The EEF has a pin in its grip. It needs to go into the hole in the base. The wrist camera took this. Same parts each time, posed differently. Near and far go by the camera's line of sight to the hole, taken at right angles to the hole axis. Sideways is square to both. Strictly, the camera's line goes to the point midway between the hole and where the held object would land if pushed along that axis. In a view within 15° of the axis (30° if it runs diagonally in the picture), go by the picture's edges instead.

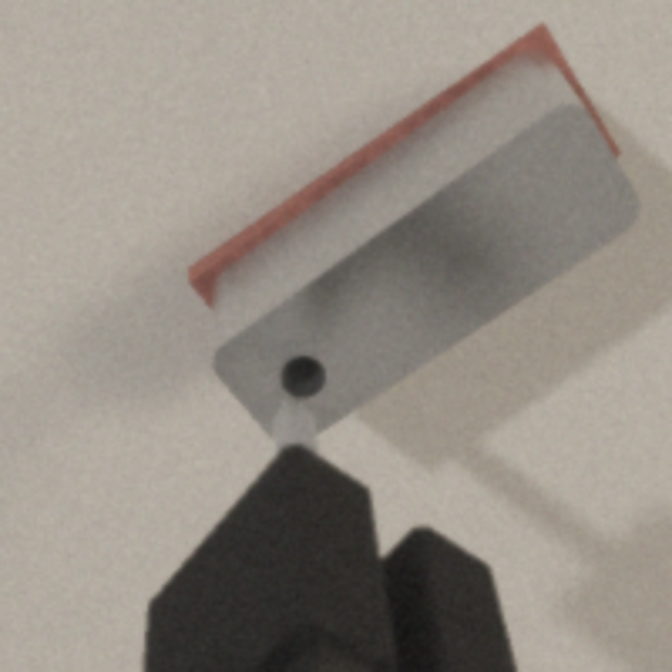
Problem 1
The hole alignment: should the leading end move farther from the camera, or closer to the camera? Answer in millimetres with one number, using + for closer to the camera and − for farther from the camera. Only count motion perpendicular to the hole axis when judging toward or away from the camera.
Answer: 2

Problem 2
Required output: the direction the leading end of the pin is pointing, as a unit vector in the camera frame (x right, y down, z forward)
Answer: [-0.05, -0.58, 0.81]

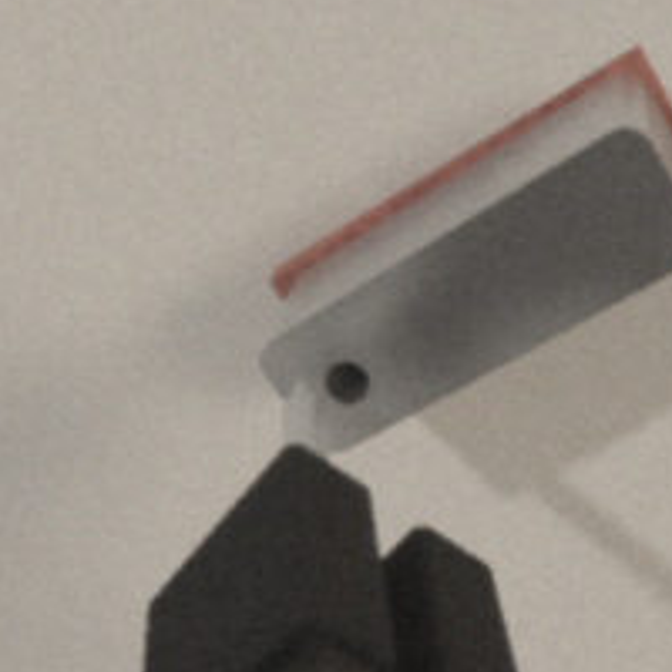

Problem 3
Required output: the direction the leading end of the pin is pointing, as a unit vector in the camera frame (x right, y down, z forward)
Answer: [-0.02, -0.62, 0.79]

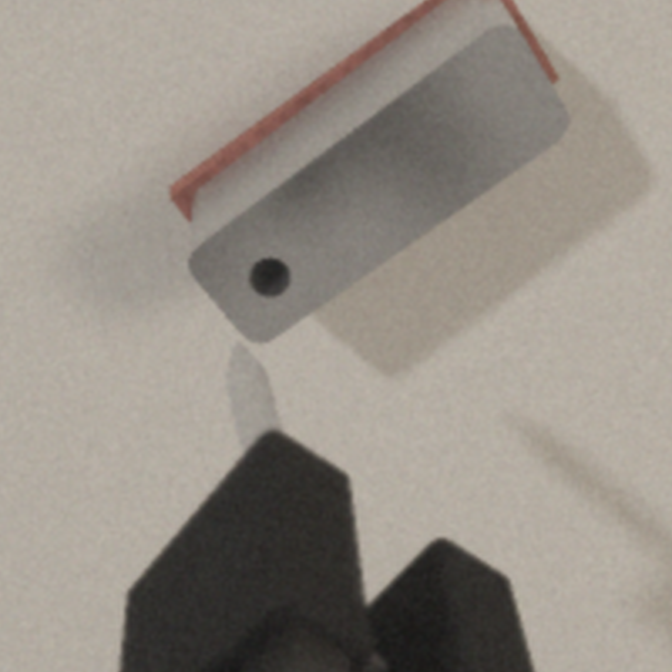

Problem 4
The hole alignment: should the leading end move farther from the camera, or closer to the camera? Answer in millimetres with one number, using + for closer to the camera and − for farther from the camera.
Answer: -4

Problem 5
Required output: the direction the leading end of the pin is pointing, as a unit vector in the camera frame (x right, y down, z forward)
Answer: [-0.15, -0.69, 0.71]

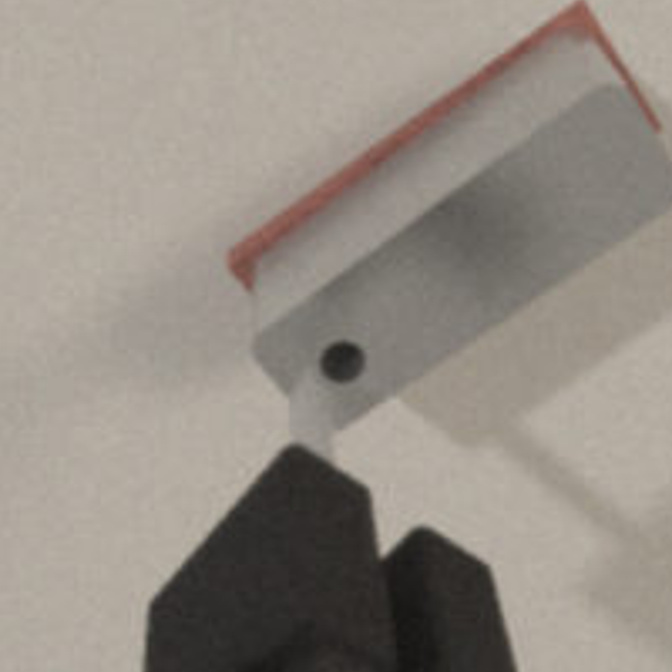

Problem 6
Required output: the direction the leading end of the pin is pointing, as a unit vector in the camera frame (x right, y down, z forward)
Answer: [0.01, -0.65, 0.76]

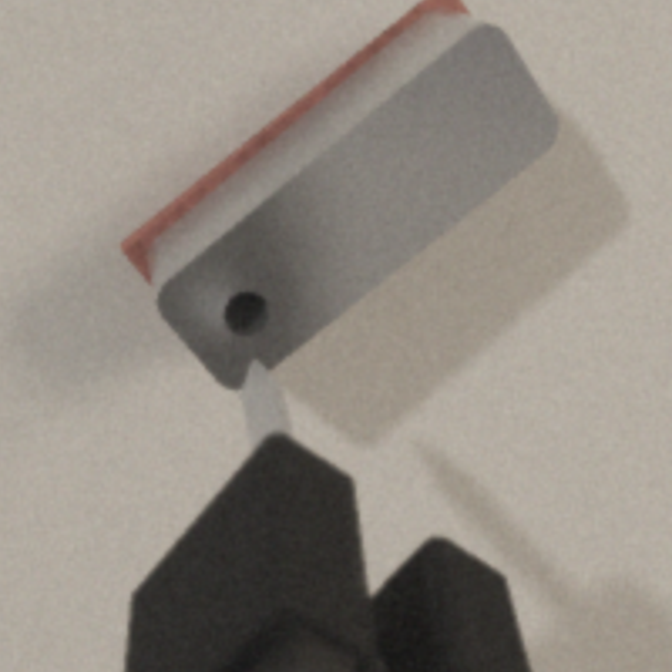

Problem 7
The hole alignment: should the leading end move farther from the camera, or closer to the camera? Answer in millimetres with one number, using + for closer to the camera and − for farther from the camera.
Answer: 4

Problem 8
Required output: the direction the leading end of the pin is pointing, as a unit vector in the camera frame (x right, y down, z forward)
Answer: [-0.11, -0.65, 0.76]

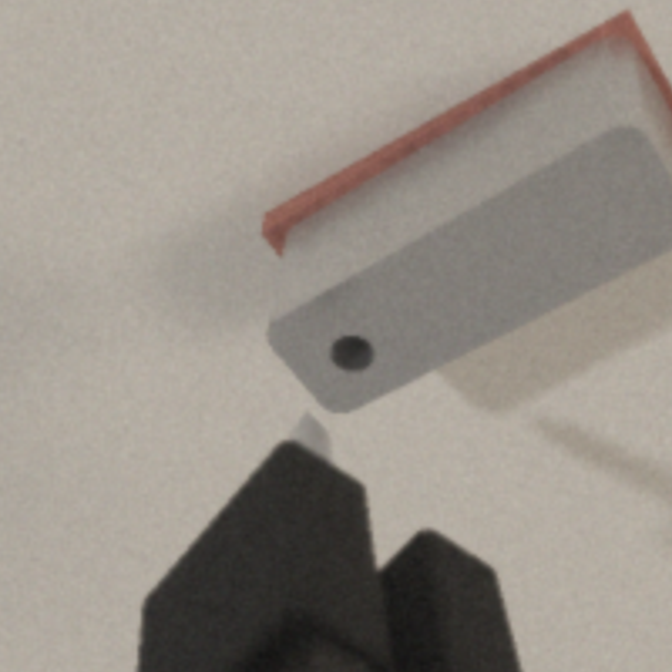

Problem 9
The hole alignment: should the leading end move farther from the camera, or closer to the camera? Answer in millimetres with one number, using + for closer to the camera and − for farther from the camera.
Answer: 3

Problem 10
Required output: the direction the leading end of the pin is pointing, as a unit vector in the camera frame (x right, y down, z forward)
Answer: [-0.01, -0.54, 0.84]

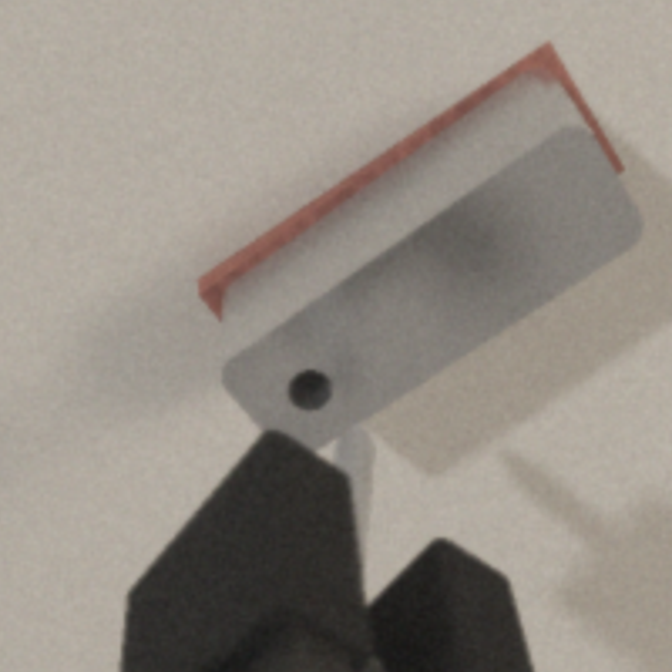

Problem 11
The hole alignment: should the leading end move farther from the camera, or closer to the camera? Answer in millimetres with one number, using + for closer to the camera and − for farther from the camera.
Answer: 4

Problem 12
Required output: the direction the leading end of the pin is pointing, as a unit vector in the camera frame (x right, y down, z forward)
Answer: [0.11, -0.53, 0.84]

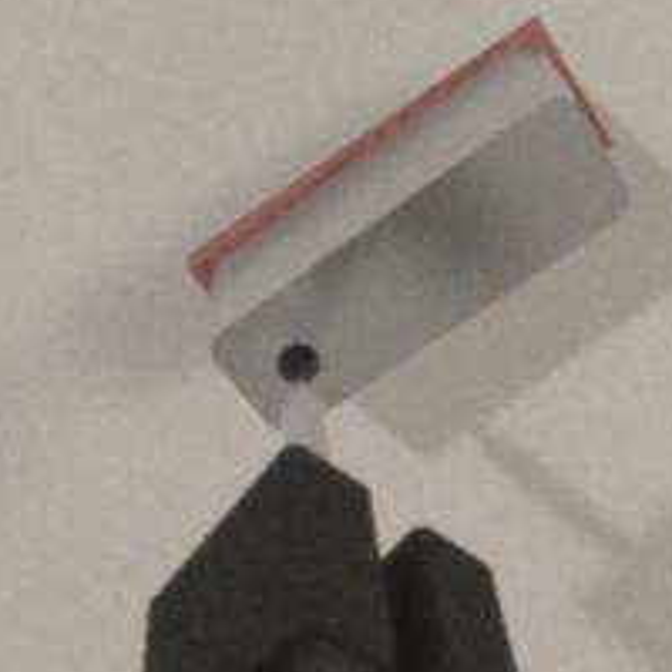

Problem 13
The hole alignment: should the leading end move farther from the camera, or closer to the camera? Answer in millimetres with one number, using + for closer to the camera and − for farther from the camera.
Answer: 0

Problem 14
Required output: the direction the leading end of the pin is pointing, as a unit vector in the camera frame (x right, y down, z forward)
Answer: [-0.02, -0.62, 0.79]
